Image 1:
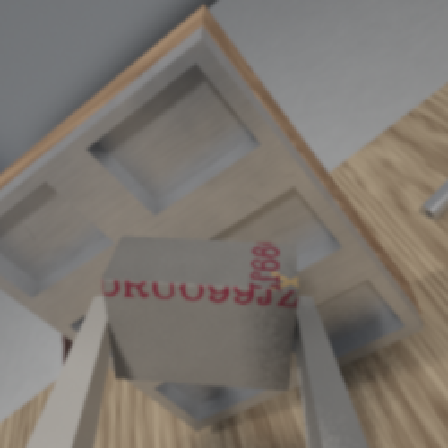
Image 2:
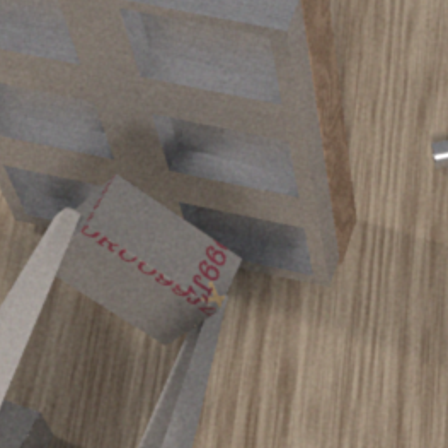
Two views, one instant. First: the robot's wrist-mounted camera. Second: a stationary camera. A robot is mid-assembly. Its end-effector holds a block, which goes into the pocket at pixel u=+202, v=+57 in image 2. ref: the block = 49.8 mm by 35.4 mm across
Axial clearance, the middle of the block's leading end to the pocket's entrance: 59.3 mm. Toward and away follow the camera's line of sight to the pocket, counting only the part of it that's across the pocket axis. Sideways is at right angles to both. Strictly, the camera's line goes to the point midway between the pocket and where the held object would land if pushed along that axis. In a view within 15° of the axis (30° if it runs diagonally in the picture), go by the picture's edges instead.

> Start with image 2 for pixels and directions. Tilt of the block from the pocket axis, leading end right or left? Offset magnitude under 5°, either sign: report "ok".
ok

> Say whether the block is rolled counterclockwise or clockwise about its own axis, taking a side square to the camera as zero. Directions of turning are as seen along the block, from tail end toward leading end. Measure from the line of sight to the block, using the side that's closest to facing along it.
Clockwise

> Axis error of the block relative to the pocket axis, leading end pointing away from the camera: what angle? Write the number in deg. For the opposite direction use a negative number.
7

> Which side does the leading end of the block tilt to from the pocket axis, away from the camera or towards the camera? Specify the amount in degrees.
7° away

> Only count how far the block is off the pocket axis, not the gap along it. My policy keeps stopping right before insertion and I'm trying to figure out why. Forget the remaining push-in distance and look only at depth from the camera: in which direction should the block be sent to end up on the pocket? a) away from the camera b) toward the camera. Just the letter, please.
b

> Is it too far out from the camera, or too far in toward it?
Too far out from the camera, 19.8 mm.

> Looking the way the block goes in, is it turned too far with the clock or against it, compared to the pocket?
With it

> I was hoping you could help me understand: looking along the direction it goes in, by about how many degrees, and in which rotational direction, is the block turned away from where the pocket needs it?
38° clockwise

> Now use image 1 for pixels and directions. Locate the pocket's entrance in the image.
[173, 147]

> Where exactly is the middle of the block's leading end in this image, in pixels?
[208, 289]

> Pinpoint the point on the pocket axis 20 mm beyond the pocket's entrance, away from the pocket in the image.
[169, 174]

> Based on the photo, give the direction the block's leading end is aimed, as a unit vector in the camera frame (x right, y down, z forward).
[0.09, -0.54, 0.84]

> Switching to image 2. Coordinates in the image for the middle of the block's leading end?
[154, 236]

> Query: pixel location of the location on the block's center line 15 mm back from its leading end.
[136, 271]

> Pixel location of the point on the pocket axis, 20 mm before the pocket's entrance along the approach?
[182, 104]

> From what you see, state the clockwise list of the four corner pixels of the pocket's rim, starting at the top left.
[119, 8], [269, 37], [282, 104], [140, 76]

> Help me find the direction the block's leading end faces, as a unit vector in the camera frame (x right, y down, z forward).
[0.23, -0.71, 0.66]

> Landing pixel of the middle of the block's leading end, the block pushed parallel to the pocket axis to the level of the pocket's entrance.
[213, 95]

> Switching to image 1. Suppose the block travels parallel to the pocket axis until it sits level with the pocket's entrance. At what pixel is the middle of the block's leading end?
[211, 185]

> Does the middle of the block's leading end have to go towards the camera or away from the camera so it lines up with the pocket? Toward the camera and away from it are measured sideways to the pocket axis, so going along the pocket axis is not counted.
Towards

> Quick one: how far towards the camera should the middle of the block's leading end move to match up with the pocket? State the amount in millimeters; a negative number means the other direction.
15.2
